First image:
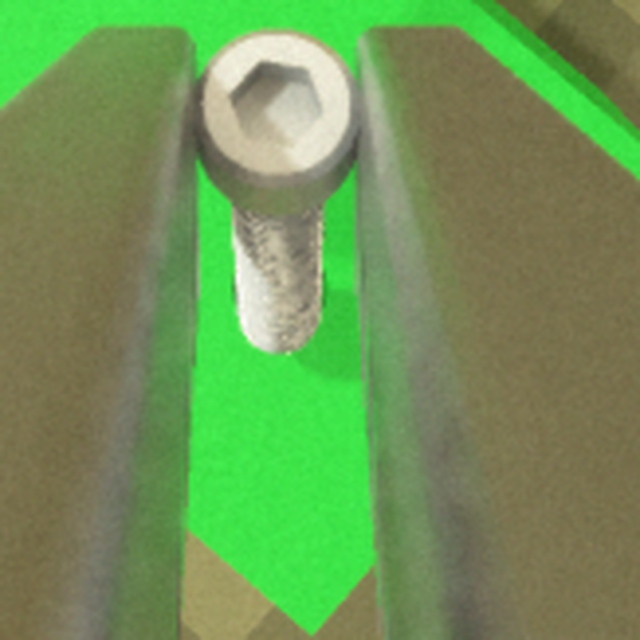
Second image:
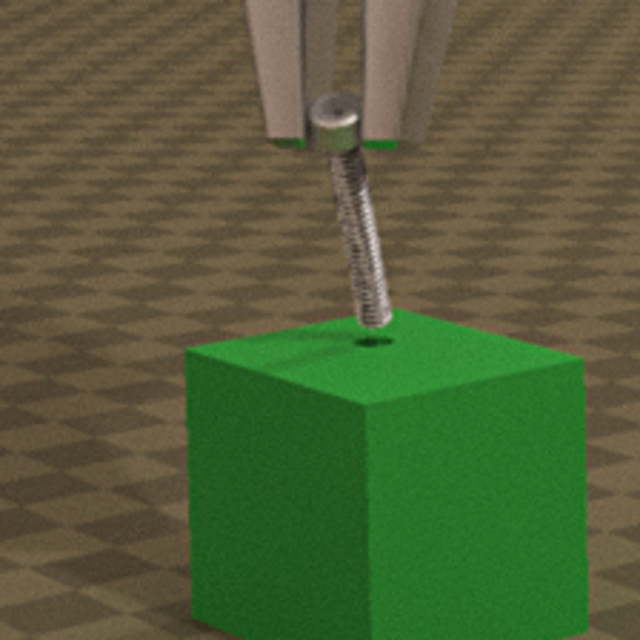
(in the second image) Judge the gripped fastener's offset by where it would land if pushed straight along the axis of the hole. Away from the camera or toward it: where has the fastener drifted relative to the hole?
Away from it
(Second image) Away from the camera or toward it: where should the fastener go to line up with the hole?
Toward it
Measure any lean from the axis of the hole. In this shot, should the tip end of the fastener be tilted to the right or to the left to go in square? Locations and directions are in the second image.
It should be tilted to the left.
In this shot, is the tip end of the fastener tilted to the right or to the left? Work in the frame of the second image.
It's tilted to the right.
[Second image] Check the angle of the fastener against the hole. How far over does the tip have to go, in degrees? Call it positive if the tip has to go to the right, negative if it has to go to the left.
-7°
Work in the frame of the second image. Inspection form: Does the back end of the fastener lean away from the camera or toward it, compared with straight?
The back end leans 28° toward the camera.
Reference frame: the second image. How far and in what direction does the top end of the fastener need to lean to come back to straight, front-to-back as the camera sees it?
28° away from the camera
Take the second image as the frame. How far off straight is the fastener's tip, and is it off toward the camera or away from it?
28°, away from the camera
